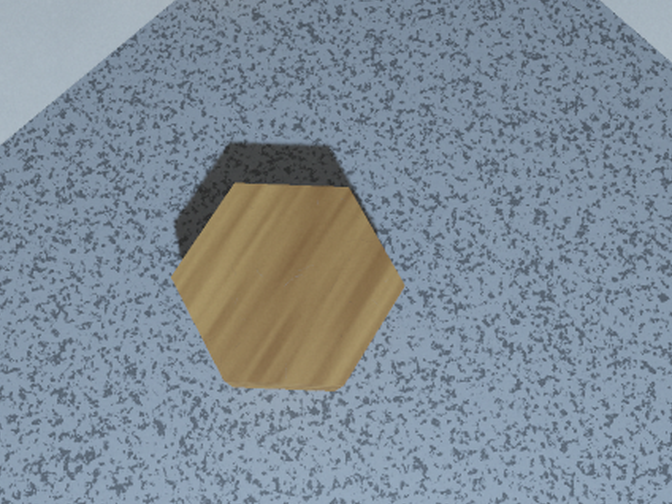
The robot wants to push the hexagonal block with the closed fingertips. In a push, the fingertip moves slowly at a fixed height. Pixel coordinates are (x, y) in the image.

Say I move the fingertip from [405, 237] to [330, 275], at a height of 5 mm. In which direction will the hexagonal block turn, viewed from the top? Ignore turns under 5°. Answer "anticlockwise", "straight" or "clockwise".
straight
